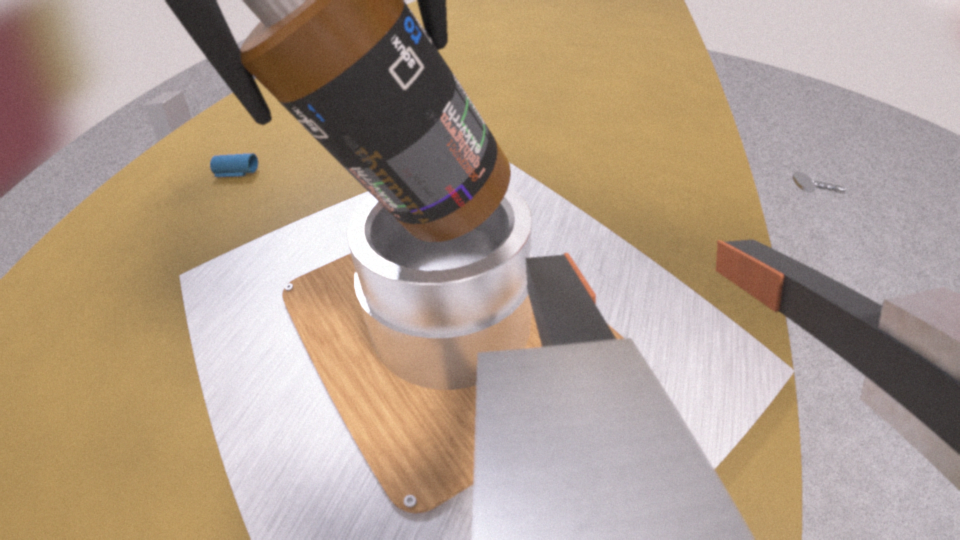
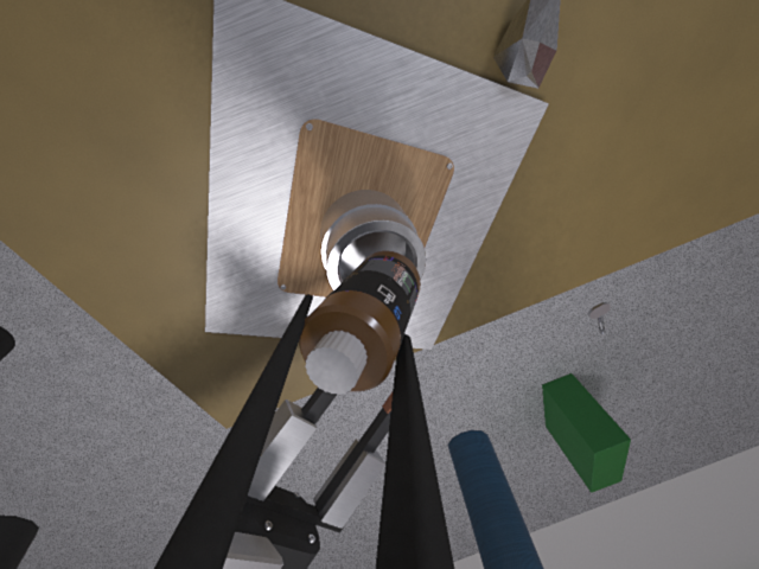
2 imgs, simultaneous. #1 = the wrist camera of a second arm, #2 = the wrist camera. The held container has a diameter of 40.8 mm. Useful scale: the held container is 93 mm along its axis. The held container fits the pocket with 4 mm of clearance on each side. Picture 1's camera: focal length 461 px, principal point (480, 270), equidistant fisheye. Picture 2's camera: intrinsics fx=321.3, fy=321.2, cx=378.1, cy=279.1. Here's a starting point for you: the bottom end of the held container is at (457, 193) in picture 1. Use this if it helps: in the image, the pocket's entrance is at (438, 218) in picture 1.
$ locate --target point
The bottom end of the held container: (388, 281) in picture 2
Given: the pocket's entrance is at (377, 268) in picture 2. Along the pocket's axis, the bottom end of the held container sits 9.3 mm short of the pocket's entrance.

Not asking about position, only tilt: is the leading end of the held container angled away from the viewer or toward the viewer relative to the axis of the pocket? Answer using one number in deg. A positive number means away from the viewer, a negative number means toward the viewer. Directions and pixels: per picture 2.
+20
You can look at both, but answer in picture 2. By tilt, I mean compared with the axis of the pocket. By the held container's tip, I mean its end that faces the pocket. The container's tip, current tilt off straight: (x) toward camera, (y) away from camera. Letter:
y
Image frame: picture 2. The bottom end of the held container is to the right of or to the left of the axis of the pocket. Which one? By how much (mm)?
Right, 3 mm
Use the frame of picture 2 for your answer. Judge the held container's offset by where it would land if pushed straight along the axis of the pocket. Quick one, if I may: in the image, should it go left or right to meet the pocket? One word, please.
left
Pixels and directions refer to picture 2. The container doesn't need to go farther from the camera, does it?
No, it doesn't.
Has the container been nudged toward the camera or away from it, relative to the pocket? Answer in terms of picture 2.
Away from it
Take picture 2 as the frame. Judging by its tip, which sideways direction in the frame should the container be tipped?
Left
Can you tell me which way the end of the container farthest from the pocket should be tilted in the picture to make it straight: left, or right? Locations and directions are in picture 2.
Right
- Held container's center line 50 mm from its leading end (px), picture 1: (369, 85)
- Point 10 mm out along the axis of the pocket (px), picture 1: (436, 194)
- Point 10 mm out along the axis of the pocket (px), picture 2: (381, 276)
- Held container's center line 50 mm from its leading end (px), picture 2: (365, 317)
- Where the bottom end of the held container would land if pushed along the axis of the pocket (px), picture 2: (385, 273)
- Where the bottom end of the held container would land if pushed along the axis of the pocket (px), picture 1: (458, 216)
